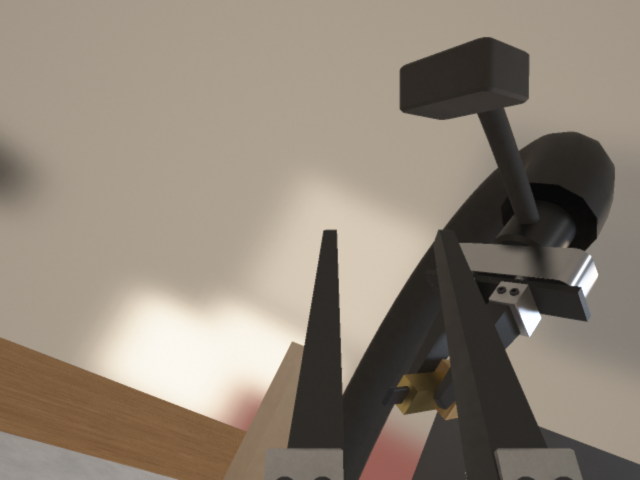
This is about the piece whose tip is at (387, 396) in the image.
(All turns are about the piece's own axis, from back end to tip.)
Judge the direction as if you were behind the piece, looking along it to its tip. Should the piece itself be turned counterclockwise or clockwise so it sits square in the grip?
Clockwise
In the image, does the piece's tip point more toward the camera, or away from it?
Toward
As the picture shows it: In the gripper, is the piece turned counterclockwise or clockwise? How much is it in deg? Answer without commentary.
28.4° clockwise
